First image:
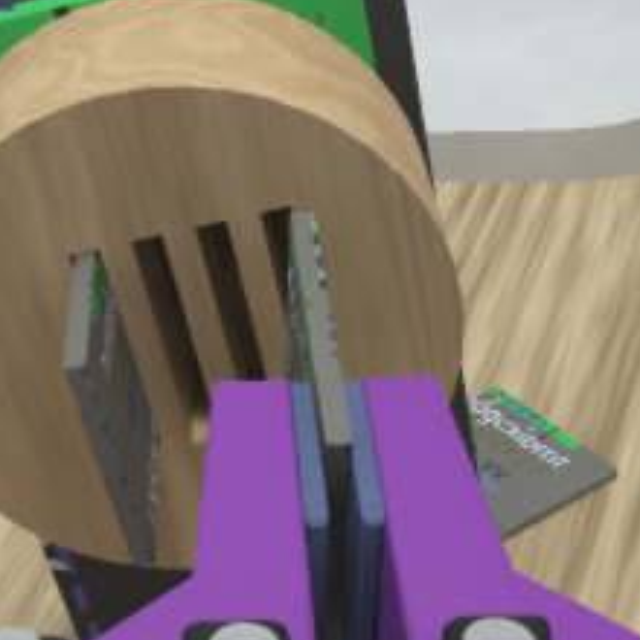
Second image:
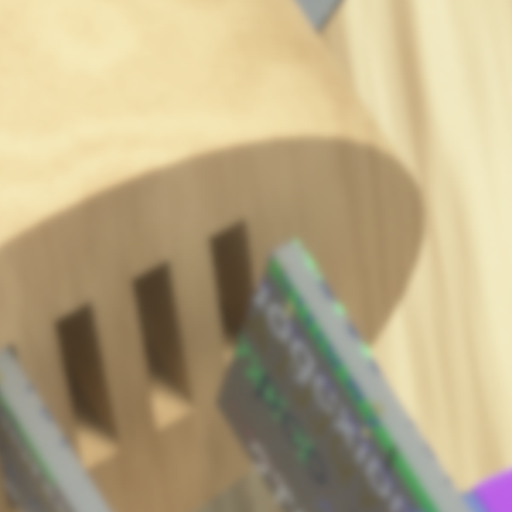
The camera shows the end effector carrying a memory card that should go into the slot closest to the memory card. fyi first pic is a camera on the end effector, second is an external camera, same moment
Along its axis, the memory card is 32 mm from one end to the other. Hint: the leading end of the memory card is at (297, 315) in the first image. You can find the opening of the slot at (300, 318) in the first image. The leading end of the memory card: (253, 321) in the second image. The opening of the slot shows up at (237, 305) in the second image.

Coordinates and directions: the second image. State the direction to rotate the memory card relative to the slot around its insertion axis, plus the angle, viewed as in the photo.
counterclockwise, 12°

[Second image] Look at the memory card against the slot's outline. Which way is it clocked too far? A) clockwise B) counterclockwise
A

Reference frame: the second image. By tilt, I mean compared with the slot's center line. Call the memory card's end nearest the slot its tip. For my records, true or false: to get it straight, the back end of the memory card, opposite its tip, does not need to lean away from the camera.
True

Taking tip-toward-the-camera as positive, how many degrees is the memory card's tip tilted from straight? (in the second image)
6 degrees

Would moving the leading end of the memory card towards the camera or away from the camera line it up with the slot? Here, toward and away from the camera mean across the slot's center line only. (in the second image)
away

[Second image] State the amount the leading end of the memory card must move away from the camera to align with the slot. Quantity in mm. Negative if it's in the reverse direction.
+2.0
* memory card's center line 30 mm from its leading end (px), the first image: (329, 533)
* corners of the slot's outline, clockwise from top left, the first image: (259, 212), (291, 205), (337, 414), (308, 420)
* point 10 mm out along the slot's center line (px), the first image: (307, 373)
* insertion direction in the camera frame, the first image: [0.00, -0.62, 0.78]
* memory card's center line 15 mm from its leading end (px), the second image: (359, 487)
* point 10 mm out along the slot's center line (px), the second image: (306, 410)
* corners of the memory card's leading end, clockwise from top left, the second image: (270, 249), (295, 238), (236, 389), (213, 400)
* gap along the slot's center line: 2.7 mm
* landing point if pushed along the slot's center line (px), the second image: (235, 293)
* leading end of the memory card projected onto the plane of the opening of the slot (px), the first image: (295, 301)

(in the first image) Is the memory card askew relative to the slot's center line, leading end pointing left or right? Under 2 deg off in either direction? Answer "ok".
ok

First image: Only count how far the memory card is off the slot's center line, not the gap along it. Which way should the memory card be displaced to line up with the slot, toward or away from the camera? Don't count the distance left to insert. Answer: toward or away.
away

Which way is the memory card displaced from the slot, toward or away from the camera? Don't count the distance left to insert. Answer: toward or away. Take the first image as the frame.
toward
